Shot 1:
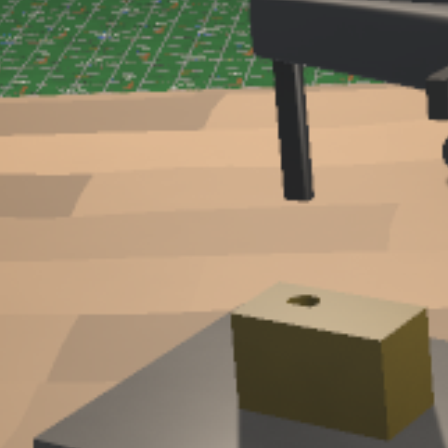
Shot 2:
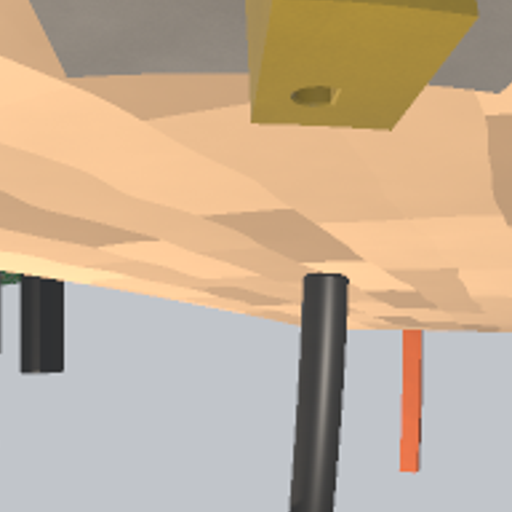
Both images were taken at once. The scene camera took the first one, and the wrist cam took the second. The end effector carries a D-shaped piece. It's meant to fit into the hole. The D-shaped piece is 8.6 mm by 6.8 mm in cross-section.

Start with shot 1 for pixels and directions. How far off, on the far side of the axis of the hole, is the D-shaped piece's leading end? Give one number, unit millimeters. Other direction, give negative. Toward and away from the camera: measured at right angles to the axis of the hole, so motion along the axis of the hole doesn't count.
-1
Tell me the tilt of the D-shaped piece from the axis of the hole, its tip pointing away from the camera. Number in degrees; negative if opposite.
-3
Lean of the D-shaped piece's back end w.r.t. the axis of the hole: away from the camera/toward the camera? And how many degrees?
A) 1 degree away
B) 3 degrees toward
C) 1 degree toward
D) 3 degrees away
D
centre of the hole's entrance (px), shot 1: (303,301)
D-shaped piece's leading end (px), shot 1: (299,199)
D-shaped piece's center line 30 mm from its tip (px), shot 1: (290,96)
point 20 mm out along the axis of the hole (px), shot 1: (298,235)
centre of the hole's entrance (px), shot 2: (319,97)
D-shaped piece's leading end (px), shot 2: (329,275)
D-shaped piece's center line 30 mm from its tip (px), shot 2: (319,462)
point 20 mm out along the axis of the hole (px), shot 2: (324,210)
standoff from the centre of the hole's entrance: 31 mm
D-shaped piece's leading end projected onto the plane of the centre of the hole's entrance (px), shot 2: (323,93)
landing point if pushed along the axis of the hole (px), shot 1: (307,302)
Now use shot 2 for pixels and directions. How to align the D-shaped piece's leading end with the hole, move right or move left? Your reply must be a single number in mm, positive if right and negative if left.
-1
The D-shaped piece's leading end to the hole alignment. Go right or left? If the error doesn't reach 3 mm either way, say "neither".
neither
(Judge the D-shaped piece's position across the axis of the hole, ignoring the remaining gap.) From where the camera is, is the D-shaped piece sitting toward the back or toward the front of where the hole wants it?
front
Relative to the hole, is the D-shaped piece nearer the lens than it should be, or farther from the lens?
Nearer
